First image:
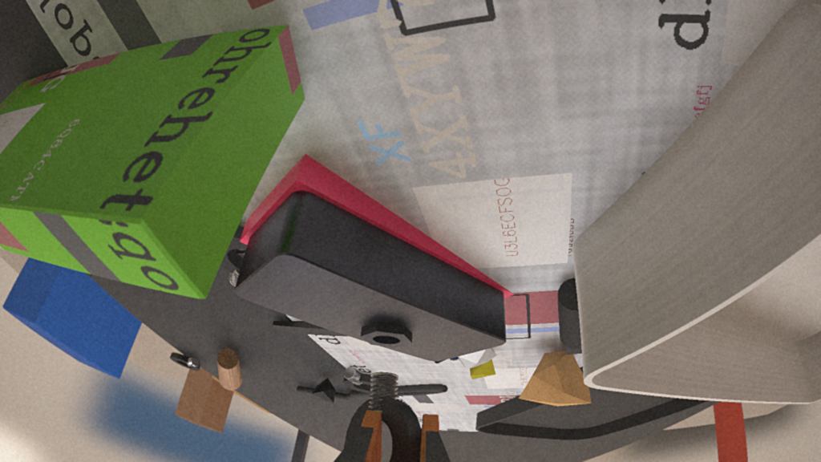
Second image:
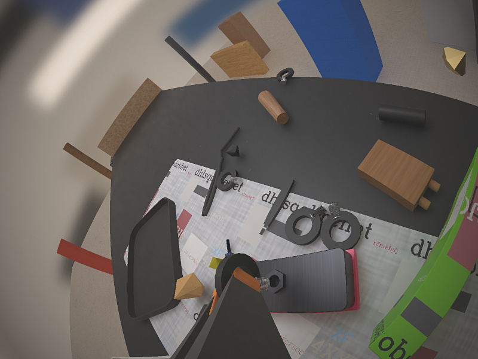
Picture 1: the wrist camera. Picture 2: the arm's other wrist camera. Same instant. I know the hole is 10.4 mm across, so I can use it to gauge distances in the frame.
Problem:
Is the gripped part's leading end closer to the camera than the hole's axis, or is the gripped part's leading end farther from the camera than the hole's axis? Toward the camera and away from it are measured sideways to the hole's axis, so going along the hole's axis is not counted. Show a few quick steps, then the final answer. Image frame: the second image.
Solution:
The second image: tip at x=264, y=284, hole at x=273, y=281
The first image: tip at x=384, y=375, hole at x=386, y=340
Let g be the gap along the axis, d the offset away from the second image's camera, and s the offset downward in the second image
s ≈ 3.2 mm
In the second image it looks 6.1 mm out along the axis: 0.57 g + 0.82 d - 0.01 s = 6.1
In the first image it looks 12.5 mm out along the axis: 0.95 g + 0.22 d - 0.21 s = 12.5
Solving: g = 14.5 mm, d = -2.6 mm
So: Closer
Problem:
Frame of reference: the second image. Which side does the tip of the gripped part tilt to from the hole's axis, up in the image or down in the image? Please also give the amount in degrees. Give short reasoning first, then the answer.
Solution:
Tip at x=264, y=284
30 mm back along its center line: x=234, y=280
If it were straight, that would be at x=235, y=279
The difference has a component of 0.9 px down in the image
At about 1.57 px/mm, that's 0.9 / 1.57 = 0.6 mm
Its tail end leans asin(0.6 / 30) = 1° that way, so its tip points up in the image
So: 1° up
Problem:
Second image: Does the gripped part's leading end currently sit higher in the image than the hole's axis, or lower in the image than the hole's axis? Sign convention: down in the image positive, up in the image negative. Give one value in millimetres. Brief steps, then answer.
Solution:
Tip at x=264, y=284, hole at x=273, y=281
Gap along the axis ≈ 14.5 mm
Pushed straight in, it lands at x=276, y=285
Its miss has a component of 4.0 px down in the image
Scale that way ≈ 1.25 px/mm
Offset = 4.0 / 1.25 = 3.2 mm
So: 3.2
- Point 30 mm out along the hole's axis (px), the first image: x=380, y=419
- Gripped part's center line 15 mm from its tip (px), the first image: x=382, y=416
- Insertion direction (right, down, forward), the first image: [0.06, -0.83, 0.56]
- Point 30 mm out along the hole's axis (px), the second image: x=248, y=276
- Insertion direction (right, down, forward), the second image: [0.69, 0.45, 0.57]
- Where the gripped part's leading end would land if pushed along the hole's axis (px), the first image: x=387, y=336
